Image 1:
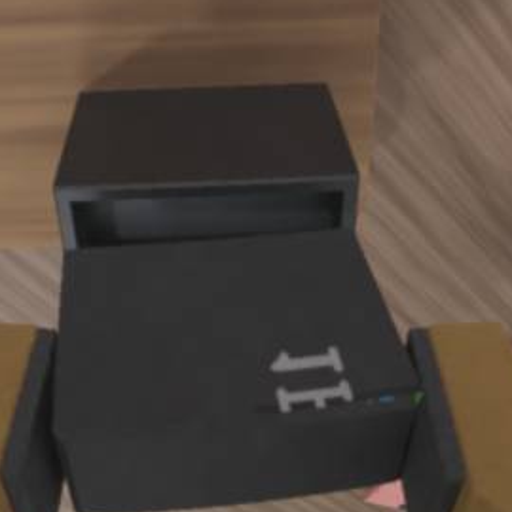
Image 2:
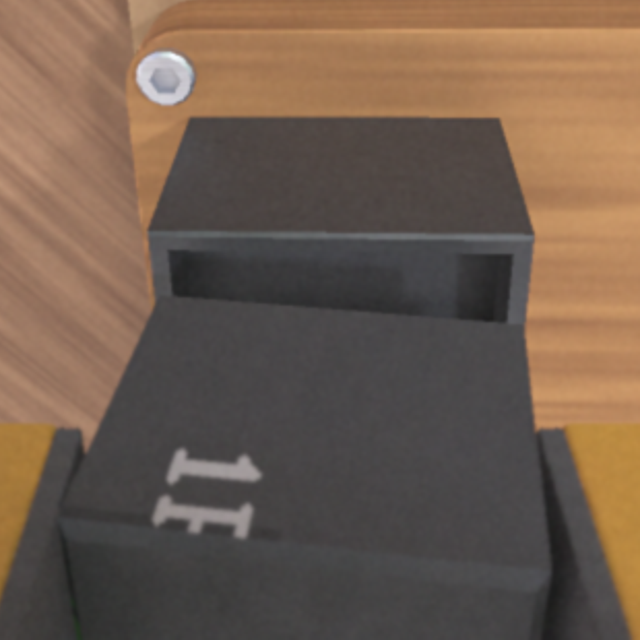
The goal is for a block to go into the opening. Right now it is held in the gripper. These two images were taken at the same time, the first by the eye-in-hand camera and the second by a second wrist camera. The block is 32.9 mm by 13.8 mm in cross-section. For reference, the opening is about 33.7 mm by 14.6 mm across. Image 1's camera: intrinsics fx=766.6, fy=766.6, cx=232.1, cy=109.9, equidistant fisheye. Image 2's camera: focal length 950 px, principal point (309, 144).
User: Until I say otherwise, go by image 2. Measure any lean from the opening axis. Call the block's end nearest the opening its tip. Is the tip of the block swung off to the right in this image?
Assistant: Yes.
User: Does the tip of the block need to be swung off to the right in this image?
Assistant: No.
